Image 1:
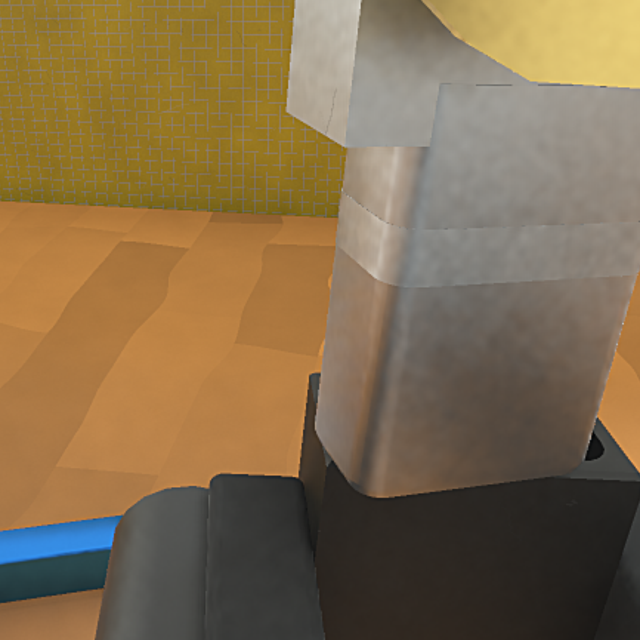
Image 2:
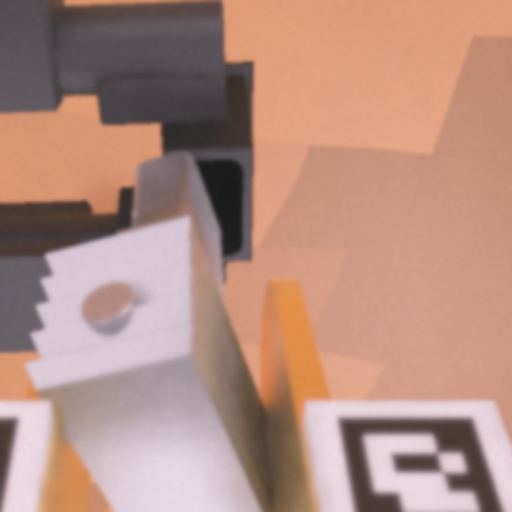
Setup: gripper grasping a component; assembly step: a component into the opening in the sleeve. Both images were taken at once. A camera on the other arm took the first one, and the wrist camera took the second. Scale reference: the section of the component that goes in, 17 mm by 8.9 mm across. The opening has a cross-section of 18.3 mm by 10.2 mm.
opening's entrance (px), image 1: (463, 418)
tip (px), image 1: (446, 450)
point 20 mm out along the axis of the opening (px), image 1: (521, 140)
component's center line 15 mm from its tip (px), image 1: (488, 238)
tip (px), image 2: (178, 199)
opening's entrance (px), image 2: (210, 210)
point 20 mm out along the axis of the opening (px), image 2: (214, 296)
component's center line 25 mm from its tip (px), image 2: (179, 309)
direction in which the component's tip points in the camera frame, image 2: [0.00, -0.67, 0.74]
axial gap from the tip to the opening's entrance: 0.2 mm
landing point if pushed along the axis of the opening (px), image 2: (178, 198)
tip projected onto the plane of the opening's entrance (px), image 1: (445, 452)
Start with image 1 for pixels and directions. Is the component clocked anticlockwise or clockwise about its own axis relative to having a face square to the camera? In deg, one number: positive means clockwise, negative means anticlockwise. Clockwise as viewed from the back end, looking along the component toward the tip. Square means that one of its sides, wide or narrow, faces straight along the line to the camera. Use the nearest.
-34
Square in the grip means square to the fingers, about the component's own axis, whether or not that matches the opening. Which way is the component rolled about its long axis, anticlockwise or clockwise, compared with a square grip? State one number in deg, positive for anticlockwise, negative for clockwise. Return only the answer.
+18
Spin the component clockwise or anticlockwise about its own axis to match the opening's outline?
clockwise
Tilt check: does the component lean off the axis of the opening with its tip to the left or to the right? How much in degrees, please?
0°
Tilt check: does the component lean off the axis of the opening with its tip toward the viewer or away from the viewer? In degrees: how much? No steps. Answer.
0°
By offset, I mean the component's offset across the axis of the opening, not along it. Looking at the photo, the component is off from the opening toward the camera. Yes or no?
Yes
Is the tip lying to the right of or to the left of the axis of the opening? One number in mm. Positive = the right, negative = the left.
-0.8
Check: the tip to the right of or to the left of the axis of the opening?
left
